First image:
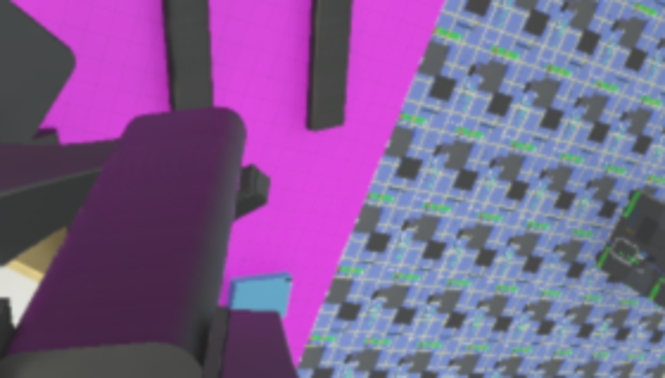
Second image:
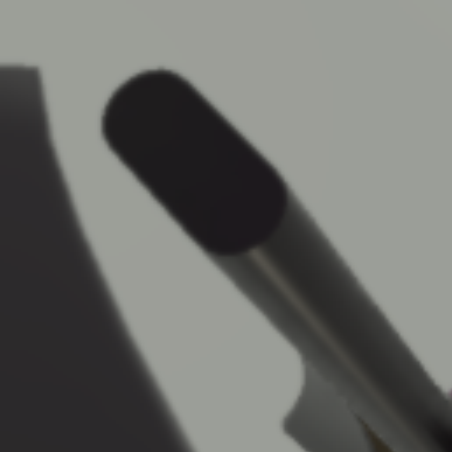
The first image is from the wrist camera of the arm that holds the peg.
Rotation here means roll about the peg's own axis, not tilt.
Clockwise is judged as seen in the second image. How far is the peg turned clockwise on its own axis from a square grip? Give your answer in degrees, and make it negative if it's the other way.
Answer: 7

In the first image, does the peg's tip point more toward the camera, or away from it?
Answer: Away
